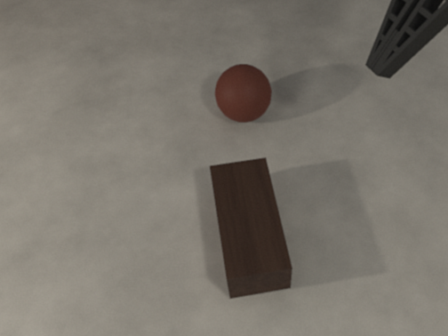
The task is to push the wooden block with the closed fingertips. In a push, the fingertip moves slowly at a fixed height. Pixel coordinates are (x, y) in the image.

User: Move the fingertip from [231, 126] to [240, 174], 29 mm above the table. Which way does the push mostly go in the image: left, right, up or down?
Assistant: down

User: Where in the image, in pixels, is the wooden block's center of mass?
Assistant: [248, 225]

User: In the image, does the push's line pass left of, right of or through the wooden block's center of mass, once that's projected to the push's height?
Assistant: Through it

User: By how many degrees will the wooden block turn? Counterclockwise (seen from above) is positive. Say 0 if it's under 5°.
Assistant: 0
